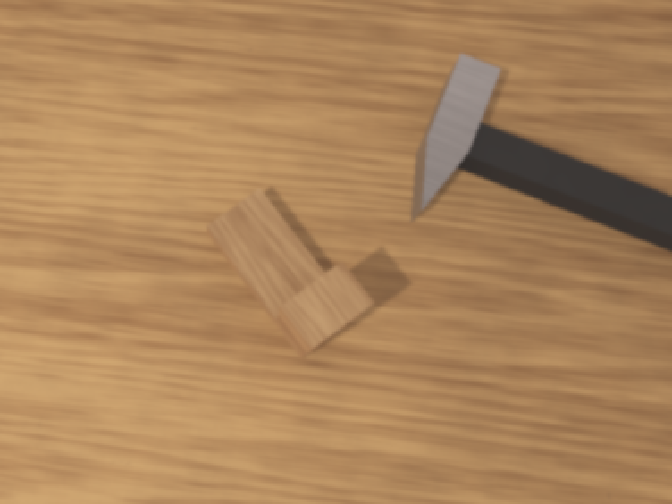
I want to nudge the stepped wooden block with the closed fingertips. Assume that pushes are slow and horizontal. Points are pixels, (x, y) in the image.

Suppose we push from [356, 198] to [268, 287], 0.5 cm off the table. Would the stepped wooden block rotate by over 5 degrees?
Yes.
